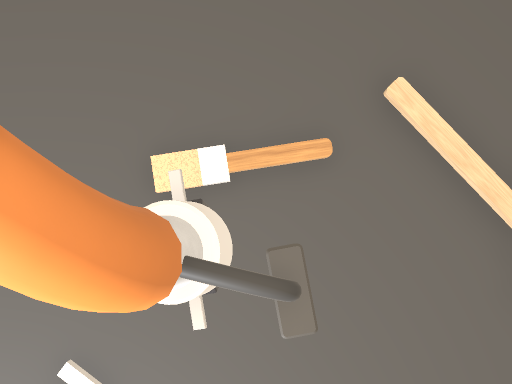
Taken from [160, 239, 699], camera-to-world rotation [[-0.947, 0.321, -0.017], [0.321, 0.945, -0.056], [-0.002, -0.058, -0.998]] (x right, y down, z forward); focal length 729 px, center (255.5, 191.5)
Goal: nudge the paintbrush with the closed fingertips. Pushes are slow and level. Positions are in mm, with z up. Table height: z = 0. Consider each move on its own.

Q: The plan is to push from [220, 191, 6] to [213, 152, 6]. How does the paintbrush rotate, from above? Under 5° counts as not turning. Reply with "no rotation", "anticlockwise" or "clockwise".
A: clockwise

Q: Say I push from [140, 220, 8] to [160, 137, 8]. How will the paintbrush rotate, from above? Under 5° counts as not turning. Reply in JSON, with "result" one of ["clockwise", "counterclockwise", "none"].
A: {"result": "counterclockwise"}

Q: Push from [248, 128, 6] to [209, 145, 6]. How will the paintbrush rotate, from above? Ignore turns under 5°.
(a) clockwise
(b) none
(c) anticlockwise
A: b

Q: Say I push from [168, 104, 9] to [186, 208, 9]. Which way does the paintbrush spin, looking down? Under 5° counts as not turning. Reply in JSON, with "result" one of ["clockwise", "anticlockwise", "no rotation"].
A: {"result": "anticlockwise"}

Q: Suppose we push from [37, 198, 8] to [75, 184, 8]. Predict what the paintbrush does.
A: It slides along with almost no turn.

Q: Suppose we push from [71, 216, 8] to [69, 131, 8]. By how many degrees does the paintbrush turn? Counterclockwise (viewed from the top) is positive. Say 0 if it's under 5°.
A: 33
